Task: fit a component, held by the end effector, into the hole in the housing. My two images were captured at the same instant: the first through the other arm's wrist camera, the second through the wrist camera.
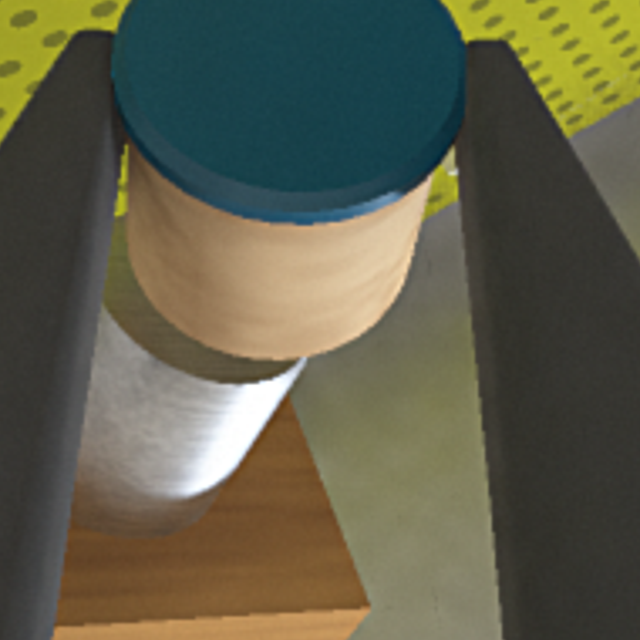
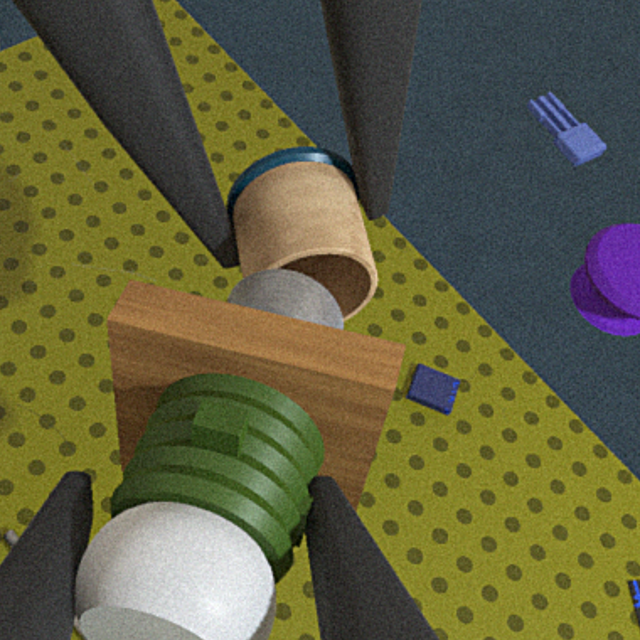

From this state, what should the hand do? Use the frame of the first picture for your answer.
Tilt the component's tail end 20° right and 18° to the far side, pivoting on its leading end. Shift the component 7.1 mm right and 4.5 mm to the far side. Then push it straight in.
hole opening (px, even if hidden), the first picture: (270, 233)
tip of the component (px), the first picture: (203, 291)
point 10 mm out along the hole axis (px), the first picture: (264, 276)
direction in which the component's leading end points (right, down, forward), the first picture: [0.44, -0.74, -0.51]
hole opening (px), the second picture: (312, 294)
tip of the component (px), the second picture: (285, 315)
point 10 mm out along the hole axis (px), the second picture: (319, 326)
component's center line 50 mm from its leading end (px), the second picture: (225, 467)
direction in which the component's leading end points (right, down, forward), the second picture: [0.33, -0.75, 0.57]
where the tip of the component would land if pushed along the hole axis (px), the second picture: (281, 292)
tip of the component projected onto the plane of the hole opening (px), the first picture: (205, 260)
